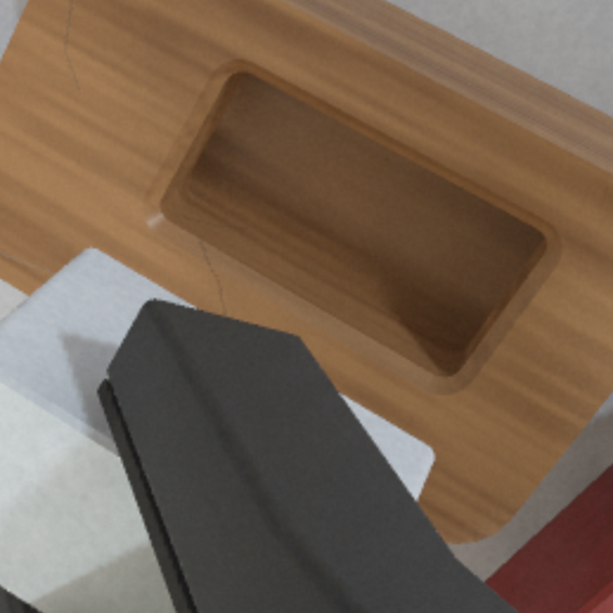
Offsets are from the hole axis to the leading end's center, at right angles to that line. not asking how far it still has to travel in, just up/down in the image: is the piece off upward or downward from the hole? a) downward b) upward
a
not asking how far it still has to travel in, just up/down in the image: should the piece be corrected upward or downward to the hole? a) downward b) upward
b
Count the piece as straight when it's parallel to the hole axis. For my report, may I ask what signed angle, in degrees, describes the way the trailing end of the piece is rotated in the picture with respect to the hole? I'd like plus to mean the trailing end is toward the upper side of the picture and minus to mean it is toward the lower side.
-2.2°
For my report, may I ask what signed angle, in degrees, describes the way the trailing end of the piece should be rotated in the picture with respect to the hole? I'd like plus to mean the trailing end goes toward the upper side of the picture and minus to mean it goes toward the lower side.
+2.2°
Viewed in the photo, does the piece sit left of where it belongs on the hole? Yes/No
Yes
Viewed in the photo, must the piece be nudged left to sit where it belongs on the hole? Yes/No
No
